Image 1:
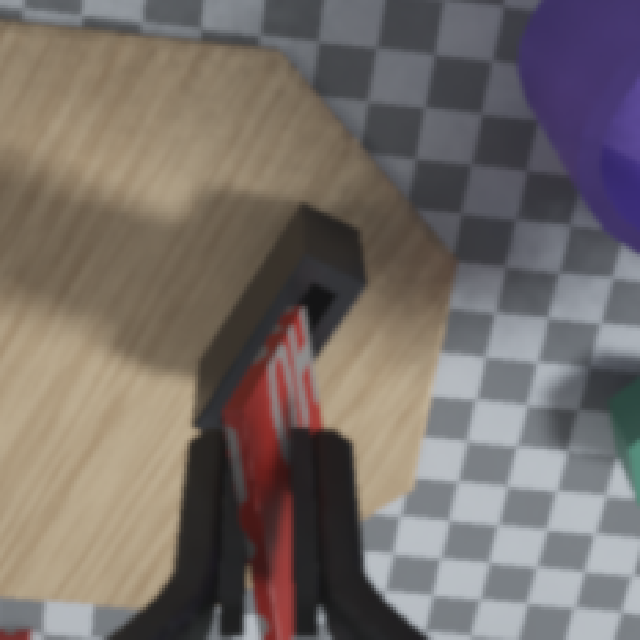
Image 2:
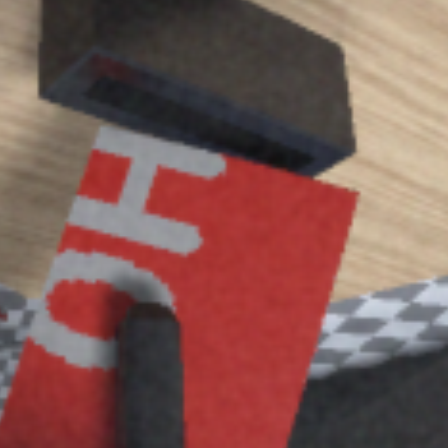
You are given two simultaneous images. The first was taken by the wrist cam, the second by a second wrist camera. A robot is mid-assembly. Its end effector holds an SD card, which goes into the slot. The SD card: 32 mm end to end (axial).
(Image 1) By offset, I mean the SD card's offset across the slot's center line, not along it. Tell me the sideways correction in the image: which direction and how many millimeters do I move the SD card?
Left, 4.4 mm
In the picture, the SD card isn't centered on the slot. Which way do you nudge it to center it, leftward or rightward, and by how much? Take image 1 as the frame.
Leftward, 4.4 mm
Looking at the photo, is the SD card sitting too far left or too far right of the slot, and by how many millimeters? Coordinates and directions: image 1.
Too far right, 4.4 mm
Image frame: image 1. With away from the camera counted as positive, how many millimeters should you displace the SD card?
-1.3 mm
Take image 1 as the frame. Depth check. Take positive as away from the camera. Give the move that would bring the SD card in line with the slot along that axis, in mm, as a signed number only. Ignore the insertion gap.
-1.3
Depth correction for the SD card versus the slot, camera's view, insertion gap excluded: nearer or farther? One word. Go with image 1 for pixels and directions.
nearer
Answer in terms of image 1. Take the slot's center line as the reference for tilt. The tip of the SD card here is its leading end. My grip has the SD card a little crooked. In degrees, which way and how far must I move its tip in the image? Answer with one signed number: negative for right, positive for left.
12°
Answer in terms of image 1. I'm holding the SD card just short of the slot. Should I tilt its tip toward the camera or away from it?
Toward the camera.
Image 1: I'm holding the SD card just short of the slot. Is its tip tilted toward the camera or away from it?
Away from the camera.
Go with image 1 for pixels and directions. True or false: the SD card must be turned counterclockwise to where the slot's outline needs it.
False
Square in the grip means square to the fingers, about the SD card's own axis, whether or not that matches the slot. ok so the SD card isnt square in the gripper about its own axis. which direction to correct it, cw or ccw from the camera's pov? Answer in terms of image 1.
cw
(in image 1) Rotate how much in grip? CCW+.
-10°
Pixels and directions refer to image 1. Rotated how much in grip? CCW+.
+10°
